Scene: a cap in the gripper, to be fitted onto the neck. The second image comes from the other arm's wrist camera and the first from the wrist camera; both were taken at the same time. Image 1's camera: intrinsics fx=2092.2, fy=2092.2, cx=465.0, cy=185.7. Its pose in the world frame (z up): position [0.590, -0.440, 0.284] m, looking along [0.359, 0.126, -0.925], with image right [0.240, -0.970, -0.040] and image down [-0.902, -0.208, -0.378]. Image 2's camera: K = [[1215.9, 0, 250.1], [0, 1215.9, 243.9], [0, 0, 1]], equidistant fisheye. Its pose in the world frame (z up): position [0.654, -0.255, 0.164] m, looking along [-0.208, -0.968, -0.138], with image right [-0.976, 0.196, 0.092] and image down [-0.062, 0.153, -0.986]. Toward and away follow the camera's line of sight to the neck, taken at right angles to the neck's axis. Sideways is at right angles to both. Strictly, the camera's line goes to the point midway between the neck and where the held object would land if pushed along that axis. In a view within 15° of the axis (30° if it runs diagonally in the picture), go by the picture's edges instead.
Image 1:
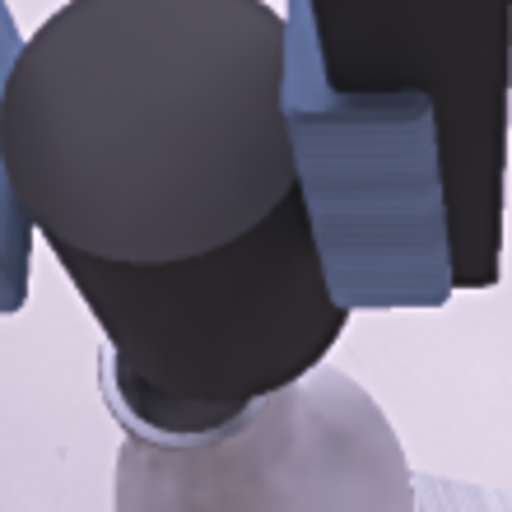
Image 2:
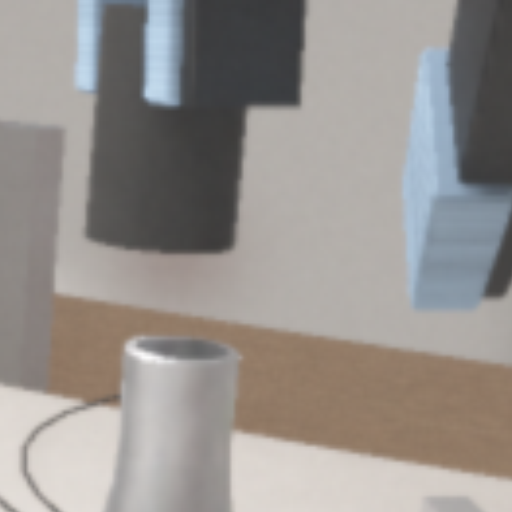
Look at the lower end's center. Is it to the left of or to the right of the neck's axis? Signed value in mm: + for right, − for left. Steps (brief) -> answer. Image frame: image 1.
Lower end at [227, 276], neck at [189, 360]
Gap along the axis ≈ 12.6 mm
Pushed straight on, it lands at [250, 331]
Its miss has a component of 67.9 px right
Scale that way ≈ 12.99 px/mm
Offset = 67.9 / 12.99 = 5.2 mm
Final answer: 5.2

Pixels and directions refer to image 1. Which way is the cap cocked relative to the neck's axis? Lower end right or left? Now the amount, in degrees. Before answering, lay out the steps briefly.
Lower end at [227, 276]
20 mm back along its center line: [181, 170]
If it were straight, that would be at [181, 170]
The difference has a component of 0.0 px left
At about 15.87 px/mm, that's 0.0 / 15.87 = 0.0 mm
Its top leans asin(0.0 / 20) = 0° that way
Final answer: 0 degrees
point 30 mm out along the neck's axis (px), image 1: [113, 219]
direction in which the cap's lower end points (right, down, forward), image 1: [0.04, 0.38, 0.92]
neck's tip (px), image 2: [182, 348]
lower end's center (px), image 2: [159, 242]
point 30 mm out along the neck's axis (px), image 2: [203, 107]
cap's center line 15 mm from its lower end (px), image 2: [169, 123]
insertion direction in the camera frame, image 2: [-0.09, 0.99, 0.14]
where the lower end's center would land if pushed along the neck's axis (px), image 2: [151, 339]
